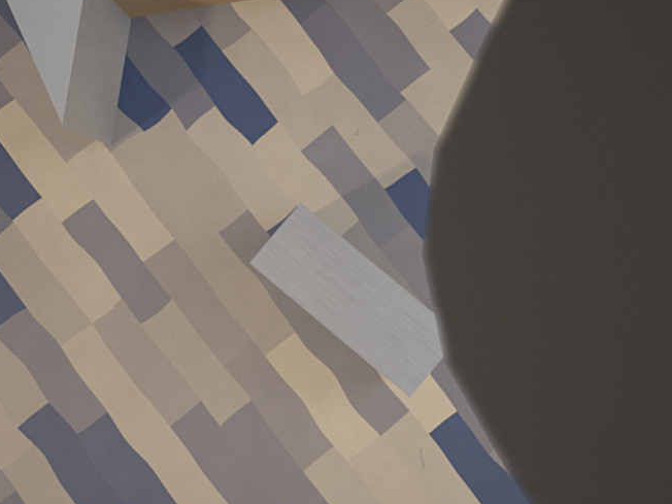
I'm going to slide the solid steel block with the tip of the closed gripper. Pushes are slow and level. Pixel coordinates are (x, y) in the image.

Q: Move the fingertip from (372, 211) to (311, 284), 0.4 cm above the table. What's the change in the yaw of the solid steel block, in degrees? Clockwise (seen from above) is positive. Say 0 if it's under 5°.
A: -42
